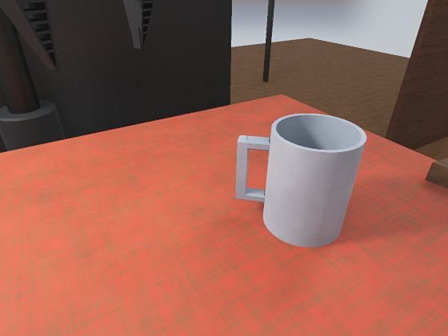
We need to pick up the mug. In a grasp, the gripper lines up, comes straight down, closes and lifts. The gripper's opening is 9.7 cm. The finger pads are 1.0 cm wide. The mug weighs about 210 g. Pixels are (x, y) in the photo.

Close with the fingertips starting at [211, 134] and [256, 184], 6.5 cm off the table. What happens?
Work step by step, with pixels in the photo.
Way in: clear.
The fingers overlap it by 1.4 cm from their tips.
They only catch its edge, so the first finger pushes it aside.
Answer: A finger catches its edge, and pushes it aside.
